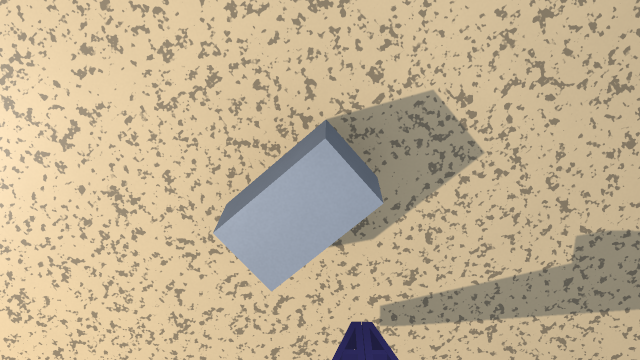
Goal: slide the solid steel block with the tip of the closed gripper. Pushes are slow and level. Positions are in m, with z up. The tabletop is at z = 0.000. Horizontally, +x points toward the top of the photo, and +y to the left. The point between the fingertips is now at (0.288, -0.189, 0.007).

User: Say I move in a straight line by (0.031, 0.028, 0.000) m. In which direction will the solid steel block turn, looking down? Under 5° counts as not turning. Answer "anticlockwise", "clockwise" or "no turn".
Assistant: clockwise
